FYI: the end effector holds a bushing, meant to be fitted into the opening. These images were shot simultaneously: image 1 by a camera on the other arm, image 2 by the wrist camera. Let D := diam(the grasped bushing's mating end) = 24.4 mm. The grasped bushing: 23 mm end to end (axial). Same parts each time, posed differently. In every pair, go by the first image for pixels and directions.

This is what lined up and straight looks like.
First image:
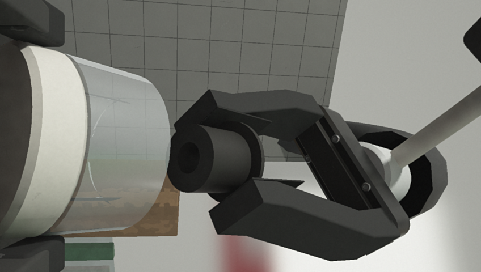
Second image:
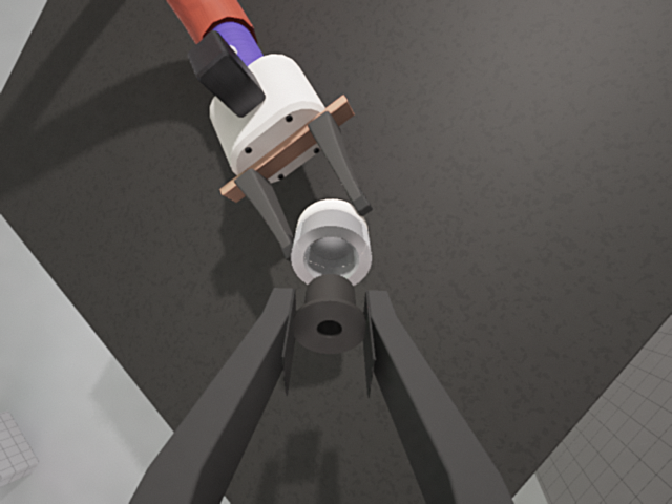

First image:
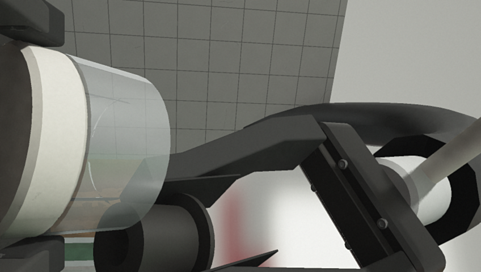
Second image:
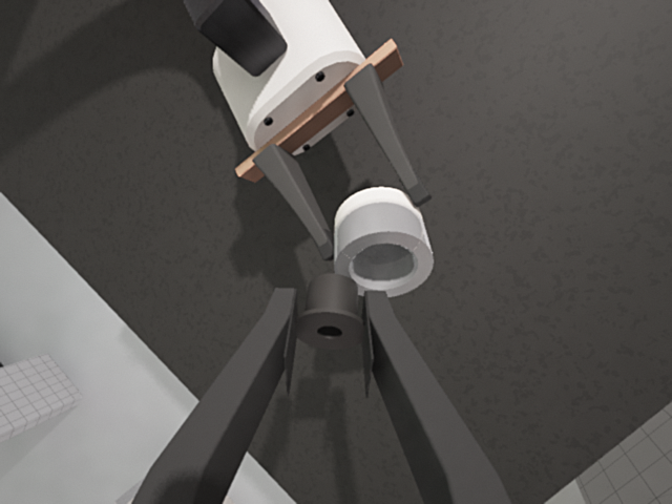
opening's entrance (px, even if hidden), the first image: [118, 150]
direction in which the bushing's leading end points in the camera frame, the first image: [-0.62, -0.19, -0.76]

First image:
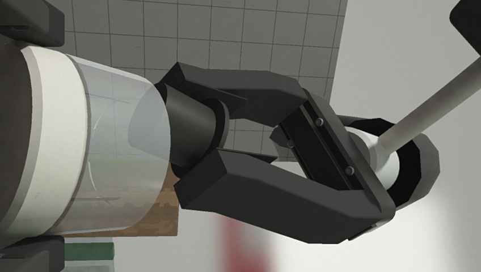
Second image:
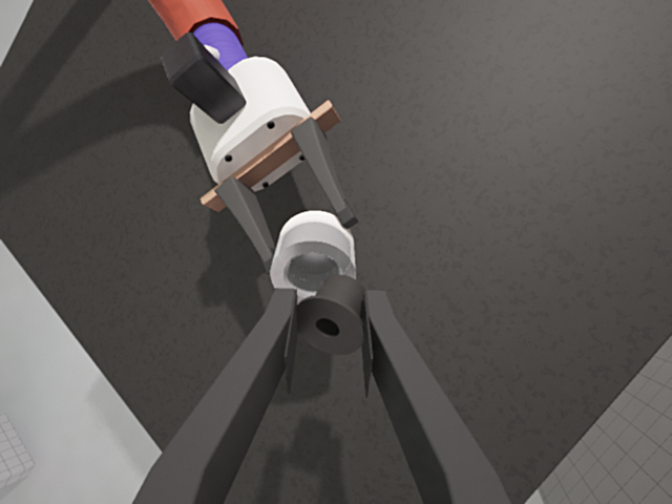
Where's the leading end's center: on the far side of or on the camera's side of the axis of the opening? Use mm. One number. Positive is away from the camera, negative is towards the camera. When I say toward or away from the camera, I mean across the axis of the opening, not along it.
+9.9
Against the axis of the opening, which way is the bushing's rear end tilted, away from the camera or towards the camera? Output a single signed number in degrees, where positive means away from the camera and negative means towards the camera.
-13.1
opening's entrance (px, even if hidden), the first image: [118, 150]
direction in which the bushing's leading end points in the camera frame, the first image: [-0.72, -0.37, -0.58]

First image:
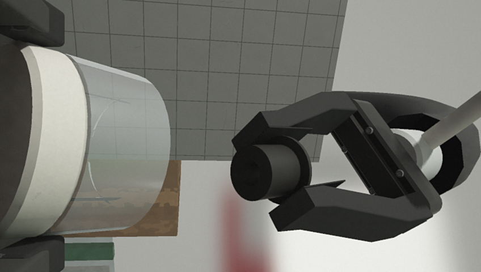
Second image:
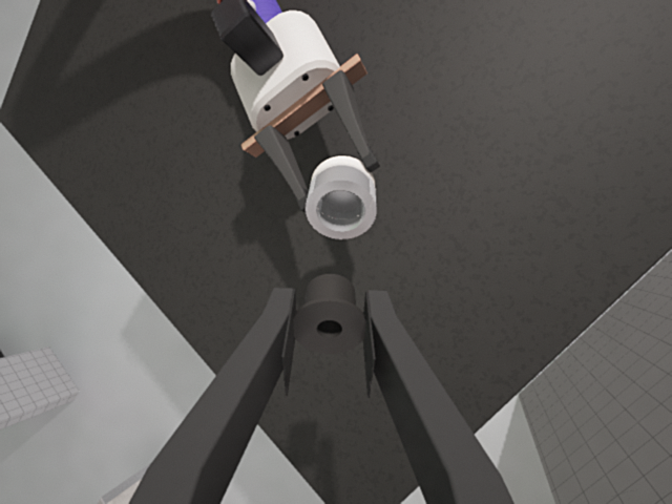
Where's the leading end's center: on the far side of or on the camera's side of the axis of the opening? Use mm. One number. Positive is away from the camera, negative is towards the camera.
+1.4
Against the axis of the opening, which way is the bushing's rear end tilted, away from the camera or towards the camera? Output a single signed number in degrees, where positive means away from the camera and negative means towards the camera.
-4.4
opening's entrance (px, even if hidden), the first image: [118, 150]
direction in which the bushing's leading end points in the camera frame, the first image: [-0.68, -0.01, -0.73]

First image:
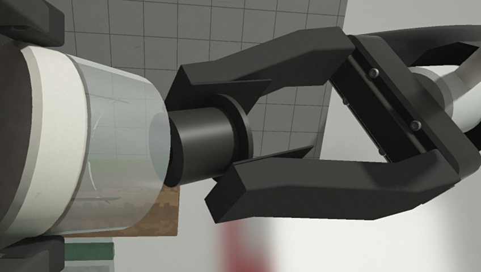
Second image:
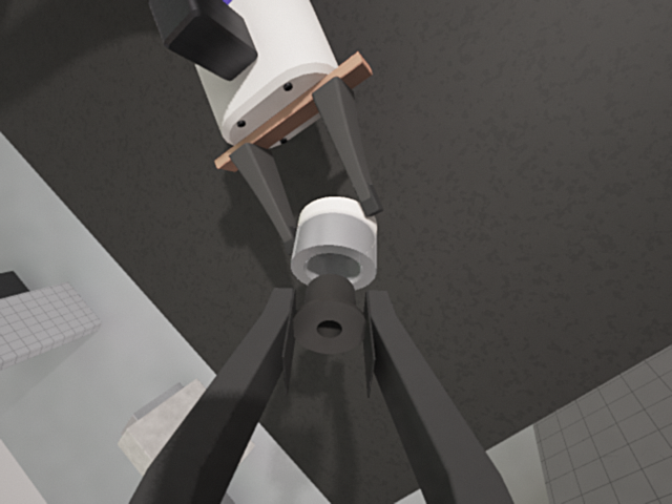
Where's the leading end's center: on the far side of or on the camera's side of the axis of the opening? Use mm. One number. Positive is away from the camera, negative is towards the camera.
-2.3
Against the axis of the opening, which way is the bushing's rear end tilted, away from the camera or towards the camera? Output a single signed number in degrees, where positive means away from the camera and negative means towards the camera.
-13.5
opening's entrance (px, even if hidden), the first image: [118, 150]
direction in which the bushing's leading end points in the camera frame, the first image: [-0.79, 0.13, -0.60]
